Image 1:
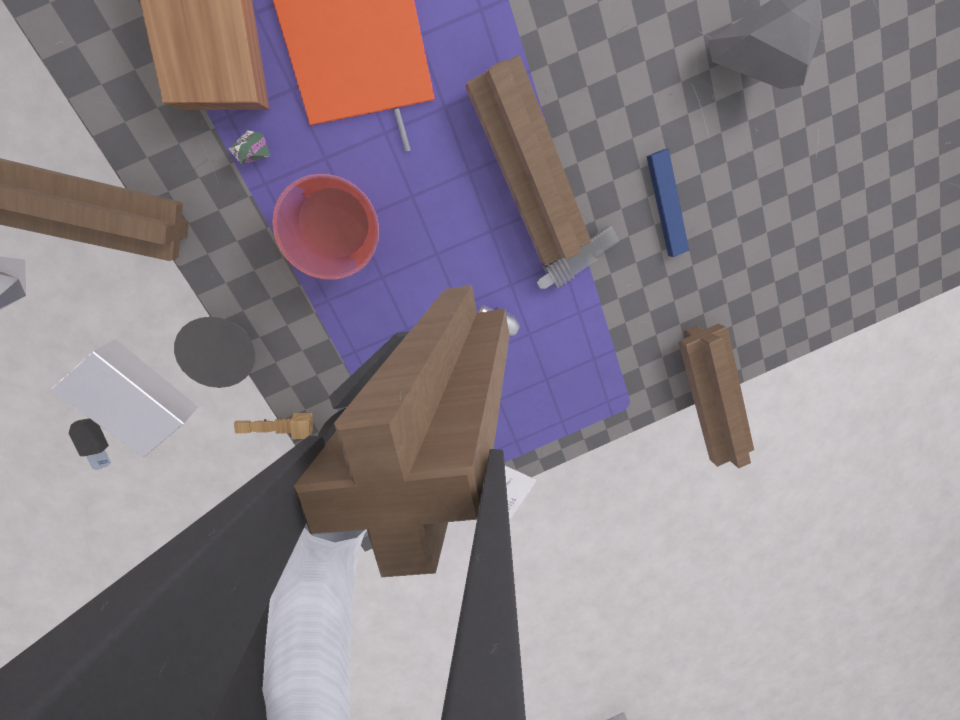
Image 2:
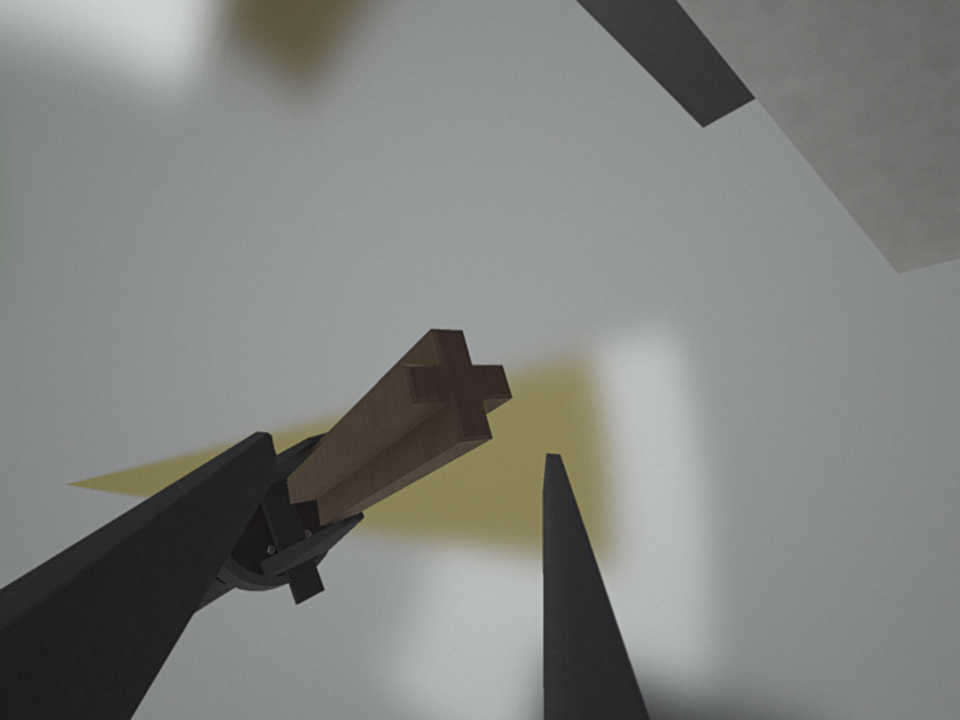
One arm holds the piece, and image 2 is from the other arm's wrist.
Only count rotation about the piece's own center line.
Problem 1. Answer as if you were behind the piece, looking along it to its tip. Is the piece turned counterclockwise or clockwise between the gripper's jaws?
counterclockwise

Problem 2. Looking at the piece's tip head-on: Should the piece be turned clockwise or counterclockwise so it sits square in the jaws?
counterclockwise

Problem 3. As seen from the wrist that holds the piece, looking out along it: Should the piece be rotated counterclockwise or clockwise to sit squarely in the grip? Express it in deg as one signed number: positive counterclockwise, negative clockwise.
-12

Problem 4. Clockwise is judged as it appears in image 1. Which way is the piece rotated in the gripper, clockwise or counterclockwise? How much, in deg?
12° counterclockwise
